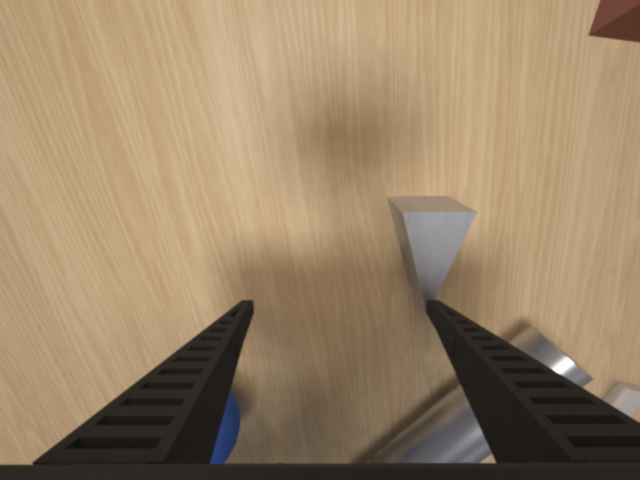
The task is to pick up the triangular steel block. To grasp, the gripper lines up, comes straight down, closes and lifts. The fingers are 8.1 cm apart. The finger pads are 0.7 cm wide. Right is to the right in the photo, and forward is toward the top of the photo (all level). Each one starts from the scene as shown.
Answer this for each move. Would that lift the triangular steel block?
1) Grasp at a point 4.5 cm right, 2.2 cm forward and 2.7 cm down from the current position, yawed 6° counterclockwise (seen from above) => Yes.
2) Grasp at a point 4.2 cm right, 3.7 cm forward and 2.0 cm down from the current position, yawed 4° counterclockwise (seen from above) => Yes.
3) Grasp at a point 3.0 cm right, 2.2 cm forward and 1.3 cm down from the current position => Yes.
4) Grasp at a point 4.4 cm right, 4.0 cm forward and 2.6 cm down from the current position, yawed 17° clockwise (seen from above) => Yes.
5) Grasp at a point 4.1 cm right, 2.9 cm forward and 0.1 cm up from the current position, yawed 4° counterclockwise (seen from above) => No.
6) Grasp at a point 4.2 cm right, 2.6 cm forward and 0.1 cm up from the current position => No.
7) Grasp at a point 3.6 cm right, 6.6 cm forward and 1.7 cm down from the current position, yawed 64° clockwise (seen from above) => No.
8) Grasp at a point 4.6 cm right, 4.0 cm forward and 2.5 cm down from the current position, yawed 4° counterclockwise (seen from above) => Yes.
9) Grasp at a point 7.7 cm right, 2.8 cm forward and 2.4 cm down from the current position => No.
